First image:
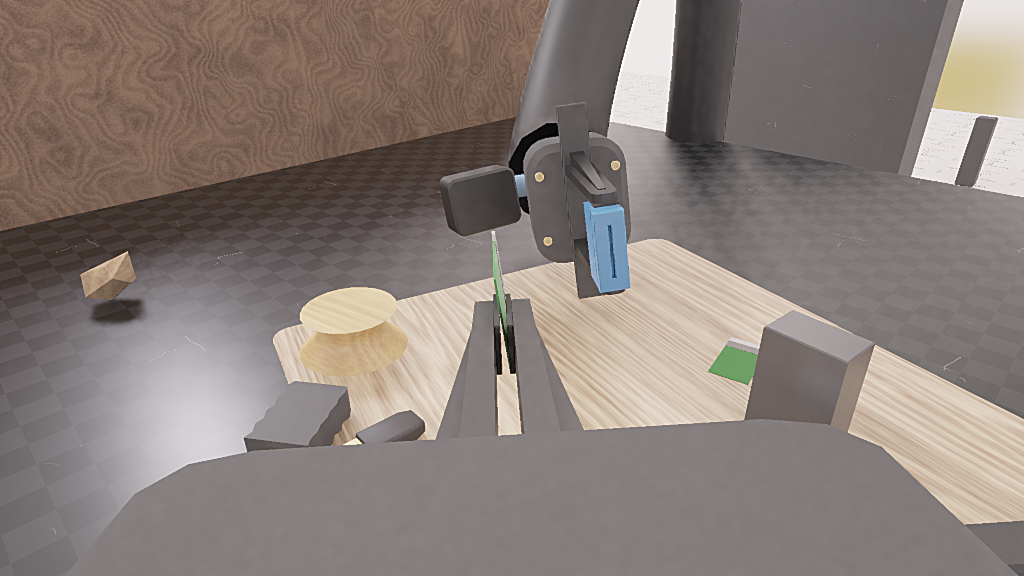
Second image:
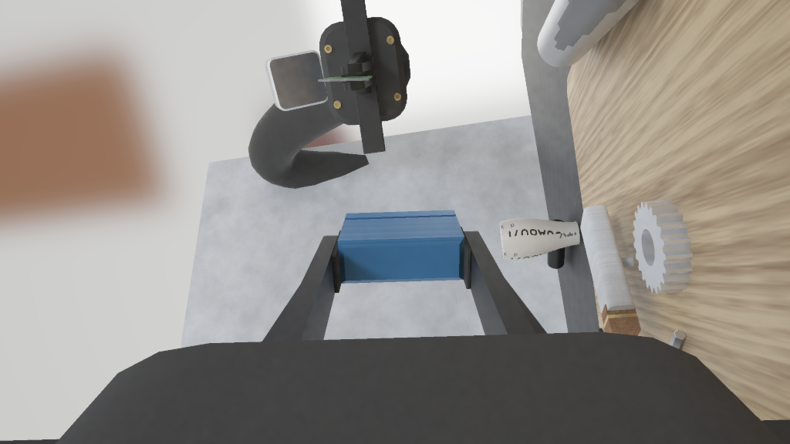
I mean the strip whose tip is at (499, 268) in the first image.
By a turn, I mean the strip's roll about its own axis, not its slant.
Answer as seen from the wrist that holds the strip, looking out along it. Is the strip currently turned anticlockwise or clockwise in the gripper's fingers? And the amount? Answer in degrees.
6 degrees anticlockwise
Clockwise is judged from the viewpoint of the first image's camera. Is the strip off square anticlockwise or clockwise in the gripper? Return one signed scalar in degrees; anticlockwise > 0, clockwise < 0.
6
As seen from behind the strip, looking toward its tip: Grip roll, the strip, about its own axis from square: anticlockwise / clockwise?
Anticlockwise
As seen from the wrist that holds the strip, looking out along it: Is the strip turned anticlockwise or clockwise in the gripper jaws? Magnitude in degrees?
6 degrees anticlockwise
